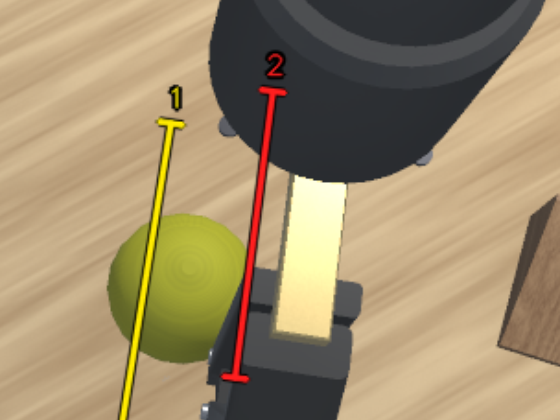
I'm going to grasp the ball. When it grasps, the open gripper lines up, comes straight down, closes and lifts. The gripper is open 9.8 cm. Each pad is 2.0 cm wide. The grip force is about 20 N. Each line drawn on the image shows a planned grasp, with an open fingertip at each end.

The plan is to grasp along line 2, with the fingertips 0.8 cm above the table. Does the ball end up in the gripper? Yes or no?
No
